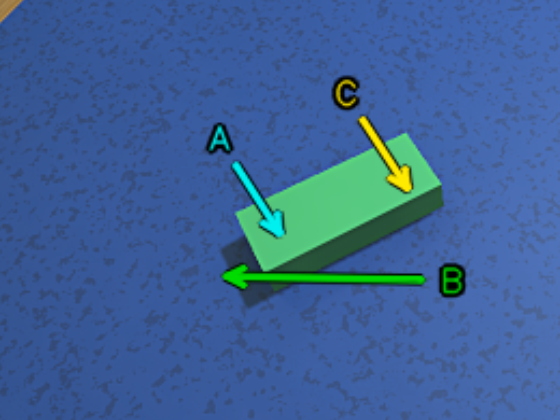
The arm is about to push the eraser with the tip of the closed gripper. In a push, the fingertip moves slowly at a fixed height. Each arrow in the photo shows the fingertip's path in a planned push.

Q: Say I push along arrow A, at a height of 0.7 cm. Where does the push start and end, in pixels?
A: From [236, 165] to [279, 232]

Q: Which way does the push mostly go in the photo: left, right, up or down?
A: down

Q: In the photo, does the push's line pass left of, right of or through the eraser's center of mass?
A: Left of it

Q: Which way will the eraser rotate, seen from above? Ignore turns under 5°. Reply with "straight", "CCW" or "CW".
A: CCW
